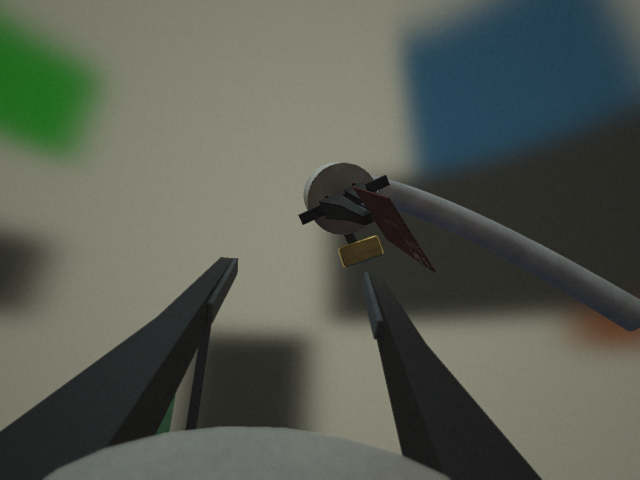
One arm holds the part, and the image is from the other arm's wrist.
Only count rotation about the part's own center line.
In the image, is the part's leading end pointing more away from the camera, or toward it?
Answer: toward

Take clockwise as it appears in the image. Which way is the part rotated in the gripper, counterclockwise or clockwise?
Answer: counterclockwise
